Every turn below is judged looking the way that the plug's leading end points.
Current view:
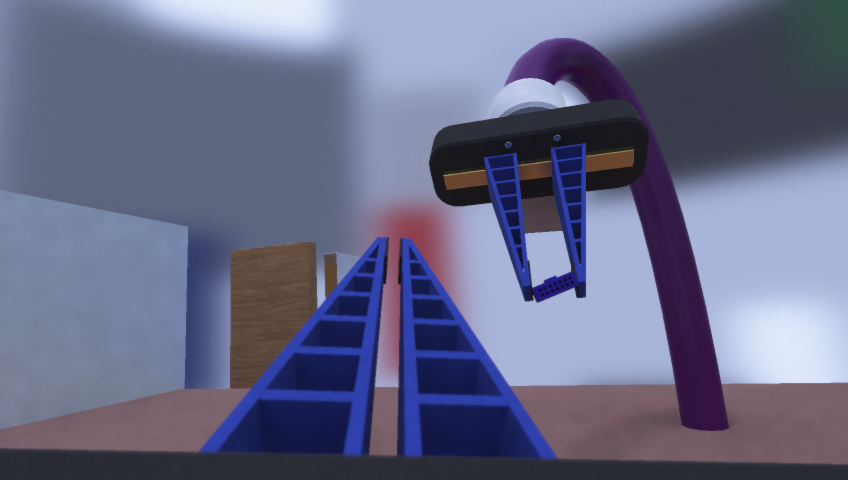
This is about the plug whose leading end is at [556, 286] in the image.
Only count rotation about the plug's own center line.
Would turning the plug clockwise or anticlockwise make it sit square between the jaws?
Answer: Anticlockwise
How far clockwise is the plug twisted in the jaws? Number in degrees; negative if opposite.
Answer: 19
